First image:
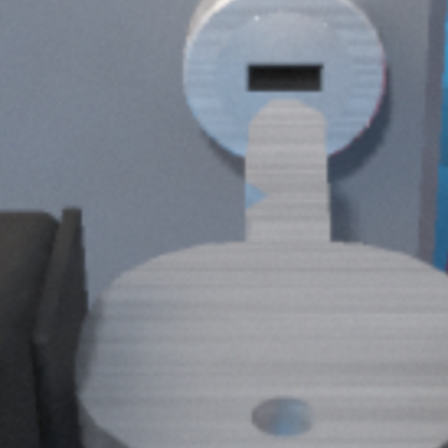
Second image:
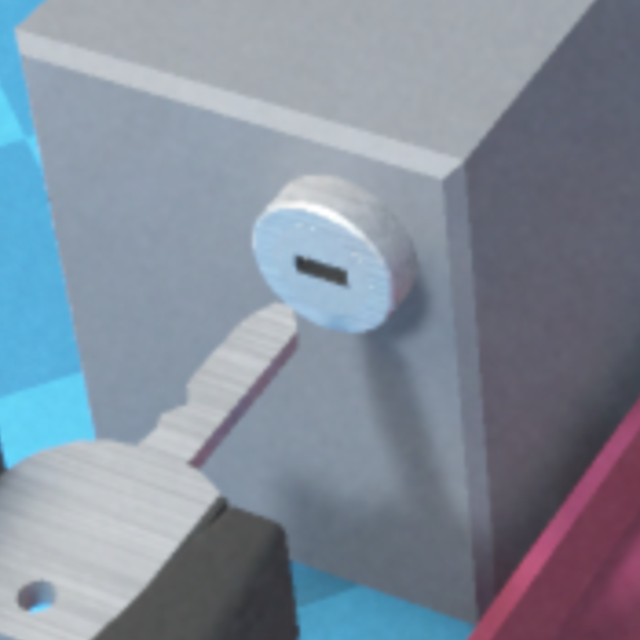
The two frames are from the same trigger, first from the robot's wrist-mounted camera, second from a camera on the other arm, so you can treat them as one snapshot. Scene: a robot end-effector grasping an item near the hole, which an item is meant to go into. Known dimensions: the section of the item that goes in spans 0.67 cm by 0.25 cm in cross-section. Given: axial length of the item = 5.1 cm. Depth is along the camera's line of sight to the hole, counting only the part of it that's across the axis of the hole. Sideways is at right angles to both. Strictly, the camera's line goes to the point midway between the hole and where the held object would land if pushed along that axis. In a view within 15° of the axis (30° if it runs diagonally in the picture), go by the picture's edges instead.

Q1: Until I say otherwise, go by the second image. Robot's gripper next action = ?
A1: It's lined up and straight, so push it straight in.

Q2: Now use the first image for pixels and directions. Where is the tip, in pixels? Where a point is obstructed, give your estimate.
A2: (284, 113)

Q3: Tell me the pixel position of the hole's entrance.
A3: (284, 77)

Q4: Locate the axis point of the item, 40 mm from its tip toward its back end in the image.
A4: (284, 380)

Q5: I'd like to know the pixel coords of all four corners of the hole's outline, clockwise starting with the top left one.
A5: (246, 63), (322, 63), (322, 91), (246, 91)

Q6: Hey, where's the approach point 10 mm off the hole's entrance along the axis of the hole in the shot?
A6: (284, 125)

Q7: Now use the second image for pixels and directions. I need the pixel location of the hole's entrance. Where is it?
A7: (321, 270)

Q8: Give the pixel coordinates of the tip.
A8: (285, 313)

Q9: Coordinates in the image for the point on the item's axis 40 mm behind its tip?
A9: (76, 564)

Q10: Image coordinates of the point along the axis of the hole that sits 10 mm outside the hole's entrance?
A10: (274, 326)

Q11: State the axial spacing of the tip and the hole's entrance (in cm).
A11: 0.77 cm

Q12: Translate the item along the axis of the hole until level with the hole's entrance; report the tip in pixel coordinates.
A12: (321, 270)

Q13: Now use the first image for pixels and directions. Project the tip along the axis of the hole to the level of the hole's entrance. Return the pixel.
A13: (284, 77)

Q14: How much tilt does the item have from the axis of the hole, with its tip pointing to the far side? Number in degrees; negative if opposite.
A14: -0.1
